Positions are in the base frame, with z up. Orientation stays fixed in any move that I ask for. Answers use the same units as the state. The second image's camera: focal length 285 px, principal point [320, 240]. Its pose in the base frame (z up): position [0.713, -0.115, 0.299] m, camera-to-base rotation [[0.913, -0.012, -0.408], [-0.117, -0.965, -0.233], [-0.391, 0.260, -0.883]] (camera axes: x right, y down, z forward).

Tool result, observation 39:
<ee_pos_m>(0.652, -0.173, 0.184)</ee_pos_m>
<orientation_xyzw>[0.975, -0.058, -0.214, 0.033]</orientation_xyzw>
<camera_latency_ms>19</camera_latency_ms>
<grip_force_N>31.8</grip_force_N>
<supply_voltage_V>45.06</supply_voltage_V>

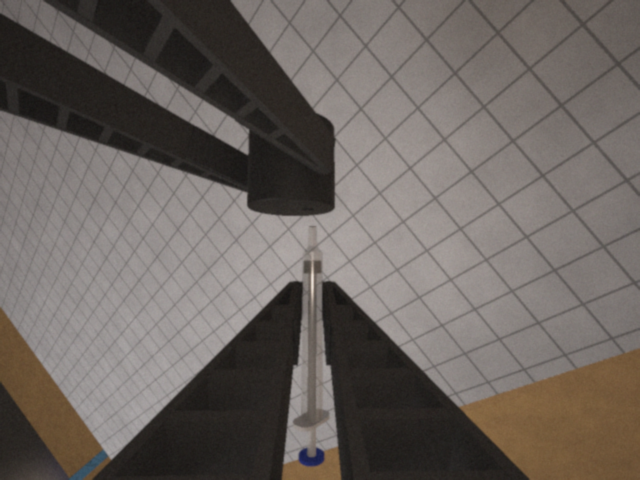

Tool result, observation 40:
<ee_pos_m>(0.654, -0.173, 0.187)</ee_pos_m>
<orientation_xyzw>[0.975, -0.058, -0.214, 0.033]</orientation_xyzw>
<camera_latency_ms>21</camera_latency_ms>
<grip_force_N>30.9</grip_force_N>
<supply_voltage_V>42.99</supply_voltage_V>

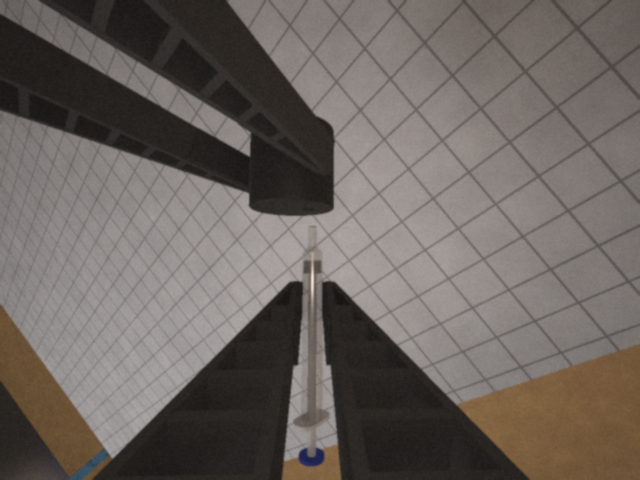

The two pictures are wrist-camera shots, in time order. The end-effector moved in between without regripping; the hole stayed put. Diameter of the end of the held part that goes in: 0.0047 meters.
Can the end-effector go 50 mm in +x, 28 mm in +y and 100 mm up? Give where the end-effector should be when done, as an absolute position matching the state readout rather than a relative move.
(0.704, -0.145, 0.287)

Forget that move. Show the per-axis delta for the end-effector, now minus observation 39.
(0.002, 0.000, 0.003)
